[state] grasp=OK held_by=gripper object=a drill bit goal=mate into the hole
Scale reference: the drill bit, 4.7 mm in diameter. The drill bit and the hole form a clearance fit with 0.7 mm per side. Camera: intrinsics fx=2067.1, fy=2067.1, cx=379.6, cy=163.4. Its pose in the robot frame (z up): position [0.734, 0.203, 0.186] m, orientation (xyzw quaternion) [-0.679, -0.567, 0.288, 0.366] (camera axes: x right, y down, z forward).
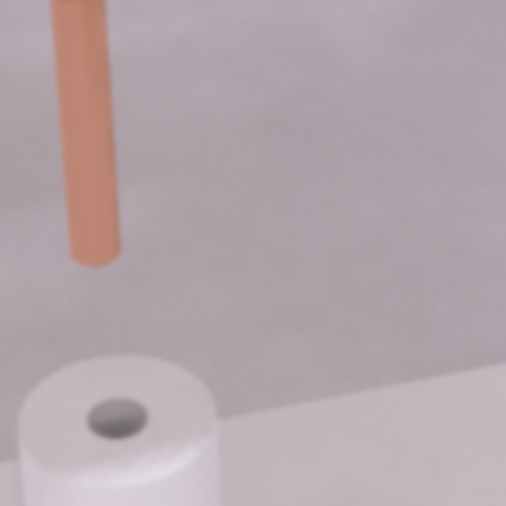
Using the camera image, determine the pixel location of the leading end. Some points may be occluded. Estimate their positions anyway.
(95, 254)
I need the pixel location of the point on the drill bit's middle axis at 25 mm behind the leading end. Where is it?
(79, 21)
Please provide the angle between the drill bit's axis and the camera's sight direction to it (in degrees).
53°
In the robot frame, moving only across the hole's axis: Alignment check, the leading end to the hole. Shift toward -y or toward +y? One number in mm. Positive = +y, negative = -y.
1.2
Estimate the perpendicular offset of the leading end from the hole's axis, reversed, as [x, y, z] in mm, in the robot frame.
[-2.3, 1.2, 0.0]
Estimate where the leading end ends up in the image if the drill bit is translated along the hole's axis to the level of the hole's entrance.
(107, 434)
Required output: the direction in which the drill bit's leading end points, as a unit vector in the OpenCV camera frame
[-0.02, 0.82, 0.57]
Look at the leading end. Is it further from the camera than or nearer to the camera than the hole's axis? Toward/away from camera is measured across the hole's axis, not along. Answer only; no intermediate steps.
Nearer
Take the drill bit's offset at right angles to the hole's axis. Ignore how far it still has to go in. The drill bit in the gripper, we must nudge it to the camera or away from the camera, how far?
Away from the camera, 2.3 mm.
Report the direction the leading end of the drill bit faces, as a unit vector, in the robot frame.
[0.00, 0.00, -1.00]
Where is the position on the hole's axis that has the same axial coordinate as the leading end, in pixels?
(106, 239)
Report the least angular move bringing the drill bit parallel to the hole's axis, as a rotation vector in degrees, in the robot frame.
[0, 0, 0]
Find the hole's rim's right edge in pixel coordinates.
(148, 415)
